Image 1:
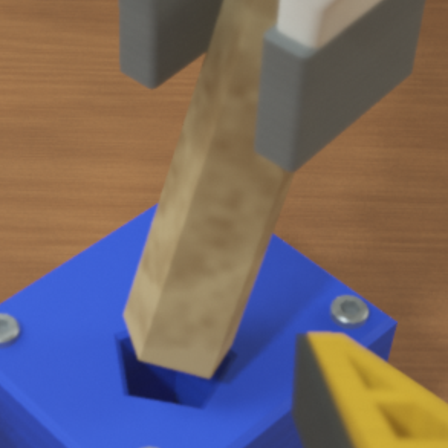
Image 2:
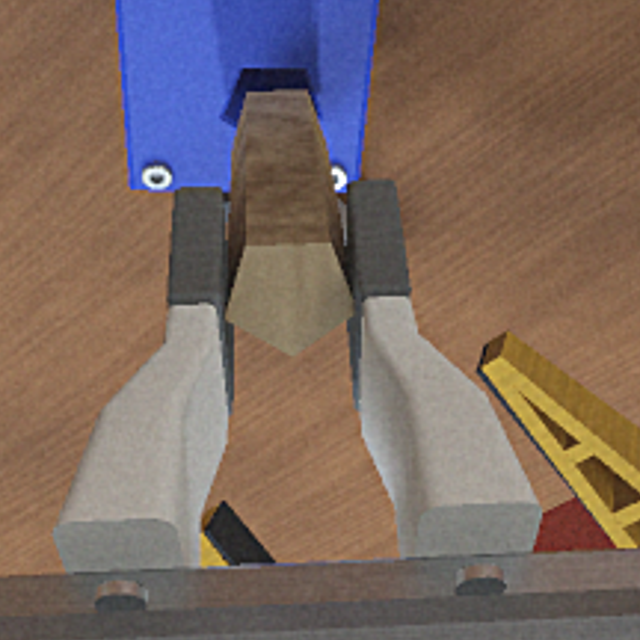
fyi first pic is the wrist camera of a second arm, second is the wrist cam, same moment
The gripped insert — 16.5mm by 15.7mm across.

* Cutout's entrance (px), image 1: (172, 360)
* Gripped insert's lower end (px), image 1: (176, 340)
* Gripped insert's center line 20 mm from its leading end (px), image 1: (215, 225)
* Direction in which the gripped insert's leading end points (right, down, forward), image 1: [-0.24, 0.85, 0.46]
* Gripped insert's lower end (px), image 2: (278, 129)
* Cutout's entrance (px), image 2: (271, 105)
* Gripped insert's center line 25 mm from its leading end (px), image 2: (282, 185)
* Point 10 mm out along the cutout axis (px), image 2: (273, 140)
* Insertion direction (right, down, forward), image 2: [-0.04, -0.65, 0.76]
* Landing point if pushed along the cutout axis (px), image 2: (277, 108)
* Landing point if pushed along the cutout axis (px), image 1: (174, 366)
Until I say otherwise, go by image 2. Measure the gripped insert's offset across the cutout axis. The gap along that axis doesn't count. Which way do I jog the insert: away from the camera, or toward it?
toward
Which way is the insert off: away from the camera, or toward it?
away
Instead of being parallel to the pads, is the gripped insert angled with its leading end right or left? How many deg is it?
1 deg left
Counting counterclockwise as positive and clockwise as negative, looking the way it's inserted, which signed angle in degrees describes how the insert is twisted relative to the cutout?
4°
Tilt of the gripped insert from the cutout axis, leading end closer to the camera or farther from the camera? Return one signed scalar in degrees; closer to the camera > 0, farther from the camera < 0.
-18
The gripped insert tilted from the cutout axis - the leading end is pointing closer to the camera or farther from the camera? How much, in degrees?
18 deg farther
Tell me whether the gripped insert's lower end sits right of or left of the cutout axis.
Right
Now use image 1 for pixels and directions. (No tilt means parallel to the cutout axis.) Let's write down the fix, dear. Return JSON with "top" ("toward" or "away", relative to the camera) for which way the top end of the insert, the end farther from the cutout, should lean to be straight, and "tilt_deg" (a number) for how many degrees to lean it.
{"top": "toward", "tilt_deg": 14}
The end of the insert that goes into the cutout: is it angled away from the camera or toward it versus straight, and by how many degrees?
Toward the camera, 14°
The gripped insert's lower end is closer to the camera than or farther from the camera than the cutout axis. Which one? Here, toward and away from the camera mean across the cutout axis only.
Closer
